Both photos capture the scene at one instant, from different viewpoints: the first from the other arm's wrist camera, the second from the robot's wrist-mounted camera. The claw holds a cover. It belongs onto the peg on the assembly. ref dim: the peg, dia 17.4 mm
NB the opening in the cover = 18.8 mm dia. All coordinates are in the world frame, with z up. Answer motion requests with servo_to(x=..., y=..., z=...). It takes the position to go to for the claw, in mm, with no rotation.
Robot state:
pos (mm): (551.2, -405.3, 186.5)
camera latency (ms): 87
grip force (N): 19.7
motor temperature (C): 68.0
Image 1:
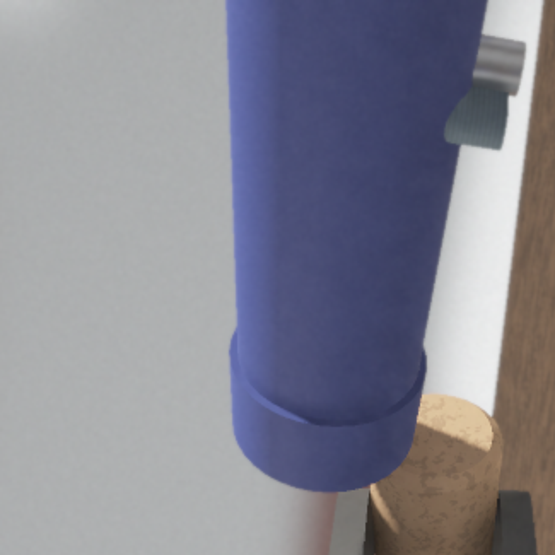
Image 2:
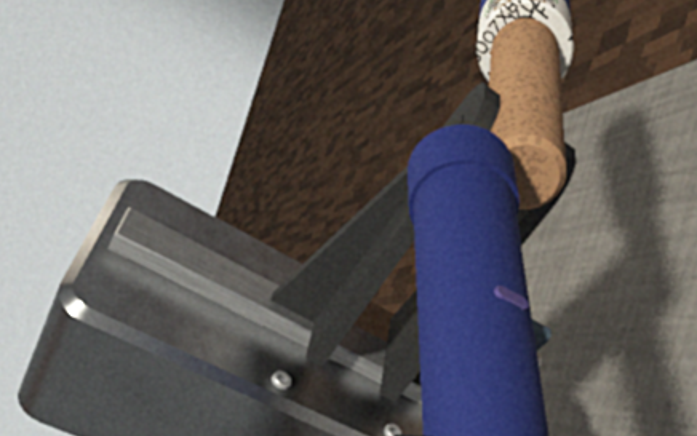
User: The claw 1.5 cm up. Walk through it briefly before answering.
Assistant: Now at (551.2, -405.3, 186.5)
Move by (0.0, 0.0, 15.0)
x: 551.2 + 0.0 = 551.2
y: -405.3 + 0.0 = -405.3
z: 186.5 + 15.0 = 201.5
So: servo_to(x=551.2, y=-405.3, z=201.5)
